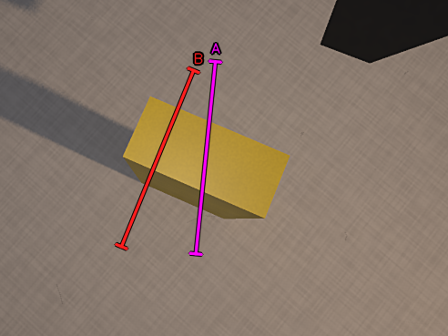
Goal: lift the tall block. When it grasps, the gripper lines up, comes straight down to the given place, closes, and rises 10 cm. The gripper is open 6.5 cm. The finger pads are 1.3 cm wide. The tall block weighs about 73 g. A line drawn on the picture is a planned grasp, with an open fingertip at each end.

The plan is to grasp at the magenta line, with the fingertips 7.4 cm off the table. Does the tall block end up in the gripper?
Yes
